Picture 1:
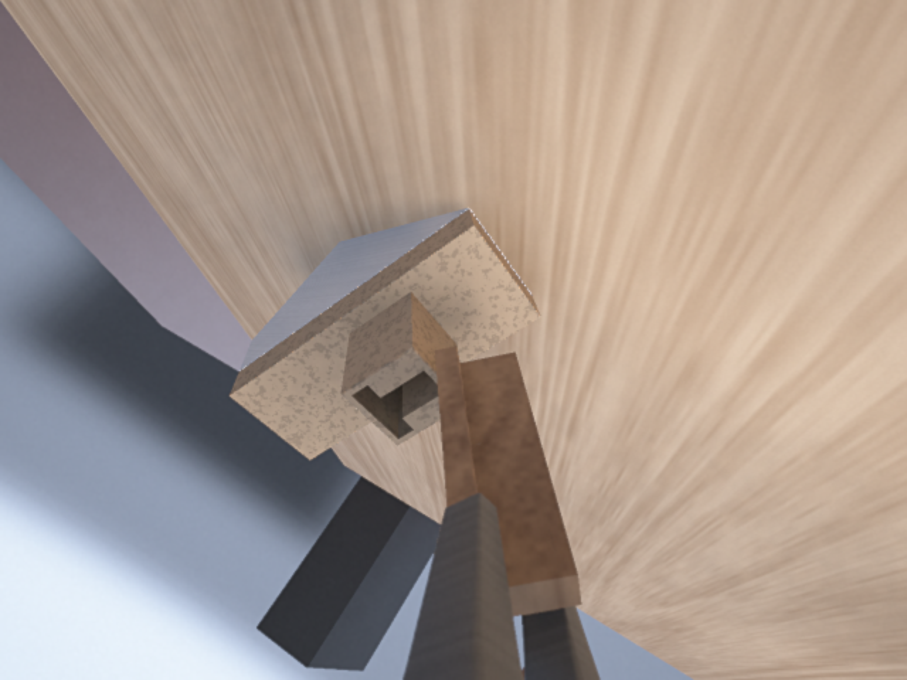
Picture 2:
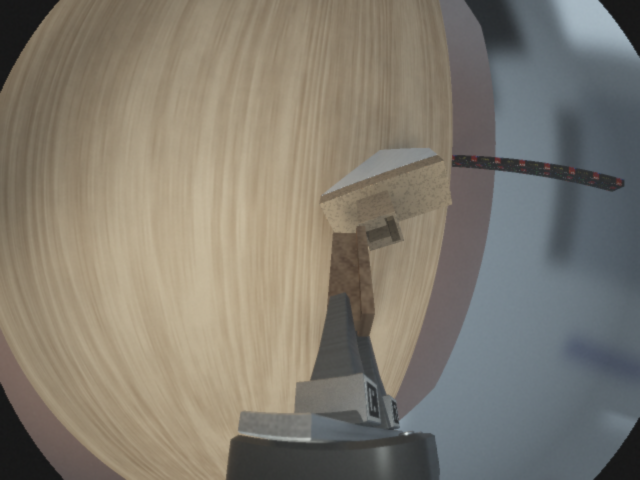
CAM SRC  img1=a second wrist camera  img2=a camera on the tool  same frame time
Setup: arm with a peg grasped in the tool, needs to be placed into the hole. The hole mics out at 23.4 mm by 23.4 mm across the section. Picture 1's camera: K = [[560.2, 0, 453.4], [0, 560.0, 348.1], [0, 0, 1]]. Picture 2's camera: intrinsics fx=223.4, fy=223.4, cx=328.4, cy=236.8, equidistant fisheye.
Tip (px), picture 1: (480, 373)
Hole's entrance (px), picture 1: (404, 400)
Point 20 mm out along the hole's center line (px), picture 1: (404, 444)
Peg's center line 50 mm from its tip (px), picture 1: (503, 504)
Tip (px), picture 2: (348, 238)
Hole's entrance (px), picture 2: (382, 232)
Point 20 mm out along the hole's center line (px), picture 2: (385, 250)
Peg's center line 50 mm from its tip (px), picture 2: (349, 290)
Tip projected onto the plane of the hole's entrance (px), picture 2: (348, 237)
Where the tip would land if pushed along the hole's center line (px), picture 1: (479, 370)
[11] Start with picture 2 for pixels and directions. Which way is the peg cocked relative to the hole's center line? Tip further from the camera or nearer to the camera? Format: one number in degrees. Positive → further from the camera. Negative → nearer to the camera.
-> +1
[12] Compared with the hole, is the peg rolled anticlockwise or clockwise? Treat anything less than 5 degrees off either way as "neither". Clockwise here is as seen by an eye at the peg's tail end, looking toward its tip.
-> Clockwise
